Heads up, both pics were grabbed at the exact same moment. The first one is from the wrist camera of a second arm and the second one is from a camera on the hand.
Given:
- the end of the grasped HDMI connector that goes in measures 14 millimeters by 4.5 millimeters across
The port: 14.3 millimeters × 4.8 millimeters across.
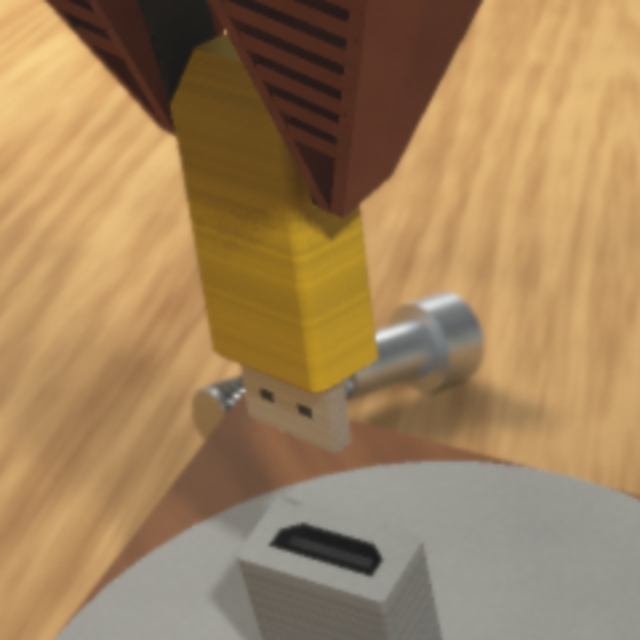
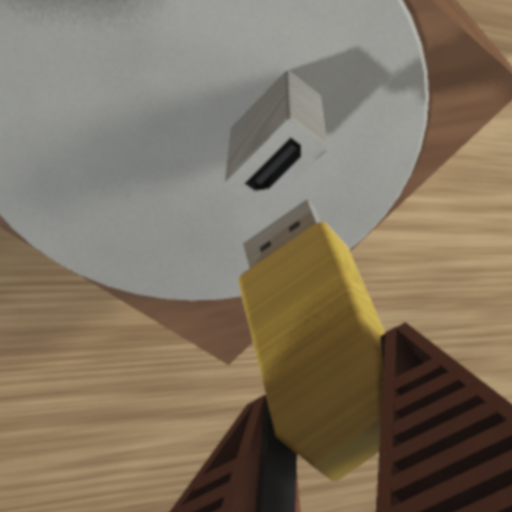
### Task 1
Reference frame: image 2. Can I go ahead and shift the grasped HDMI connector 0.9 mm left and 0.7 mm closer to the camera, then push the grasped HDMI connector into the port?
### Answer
No. Tilt the grasped HDMI connector's rear end 12° left and 6° closer to the camera, pivoting on its tip. Roll it 15° counterclockwise, as seen from its rear end. Then make that move, and push it straight in.
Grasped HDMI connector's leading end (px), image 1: [305, 427]
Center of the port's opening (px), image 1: [328, 547]
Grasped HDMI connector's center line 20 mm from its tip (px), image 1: [281, 266]
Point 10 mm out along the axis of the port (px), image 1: [314, 489]
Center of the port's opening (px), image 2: [275, 166]
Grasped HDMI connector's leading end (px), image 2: [281, 227]
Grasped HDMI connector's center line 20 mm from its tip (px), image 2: [309, 311]
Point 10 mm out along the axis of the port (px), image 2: [276, 195]
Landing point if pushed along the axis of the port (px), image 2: [280, 169]
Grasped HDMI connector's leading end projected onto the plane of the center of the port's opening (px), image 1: [333, 540]
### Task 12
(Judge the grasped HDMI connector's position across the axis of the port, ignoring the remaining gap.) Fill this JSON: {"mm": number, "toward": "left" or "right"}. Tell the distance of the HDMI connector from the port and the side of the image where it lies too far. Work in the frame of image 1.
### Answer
{"mm": 0.7, "toward": "right"}
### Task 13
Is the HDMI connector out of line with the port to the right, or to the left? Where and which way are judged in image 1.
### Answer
right
